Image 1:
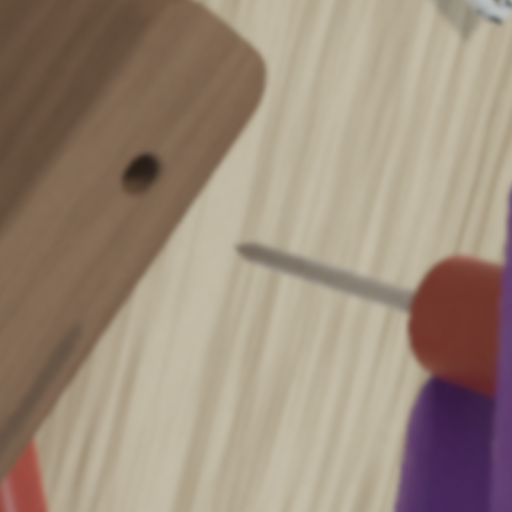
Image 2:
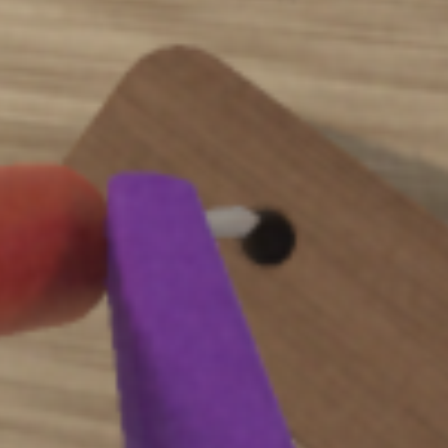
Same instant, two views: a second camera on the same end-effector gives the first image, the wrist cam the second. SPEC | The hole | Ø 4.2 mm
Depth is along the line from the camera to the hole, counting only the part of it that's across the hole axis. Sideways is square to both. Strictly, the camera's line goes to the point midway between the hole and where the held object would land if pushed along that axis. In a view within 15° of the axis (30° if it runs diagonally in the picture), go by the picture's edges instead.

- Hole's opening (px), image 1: (142, 176)
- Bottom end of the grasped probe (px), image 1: (234, 246)
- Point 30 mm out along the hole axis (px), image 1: (360, 325)
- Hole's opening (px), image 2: (267, 237)
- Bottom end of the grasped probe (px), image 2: (257, 219)
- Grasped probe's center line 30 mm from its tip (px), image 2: (50, 243)
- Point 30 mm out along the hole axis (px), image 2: (211, 203)
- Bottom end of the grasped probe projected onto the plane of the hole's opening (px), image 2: (278, 233)
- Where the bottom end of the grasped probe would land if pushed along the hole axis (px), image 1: (143, 184)

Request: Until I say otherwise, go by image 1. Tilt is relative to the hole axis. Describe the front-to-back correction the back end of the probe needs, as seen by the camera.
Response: Leaning away from the camera

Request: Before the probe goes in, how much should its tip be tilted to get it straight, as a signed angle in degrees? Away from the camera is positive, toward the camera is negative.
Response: -16.1°

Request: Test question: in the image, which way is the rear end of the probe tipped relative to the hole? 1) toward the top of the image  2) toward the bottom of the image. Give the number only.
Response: 1

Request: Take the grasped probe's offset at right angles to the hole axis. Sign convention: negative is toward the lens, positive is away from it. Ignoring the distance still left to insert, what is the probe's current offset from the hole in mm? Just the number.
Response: 0.8
